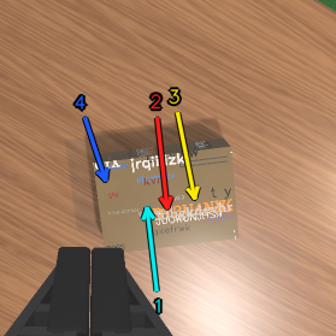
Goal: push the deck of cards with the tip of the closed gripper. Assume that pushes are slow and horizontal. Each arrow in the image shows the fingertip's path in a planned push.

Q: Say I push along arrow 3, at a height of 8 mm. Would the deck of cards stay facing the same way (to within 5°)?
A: No.

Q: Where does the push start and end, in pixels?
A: From (177, 113) to (194, 198)
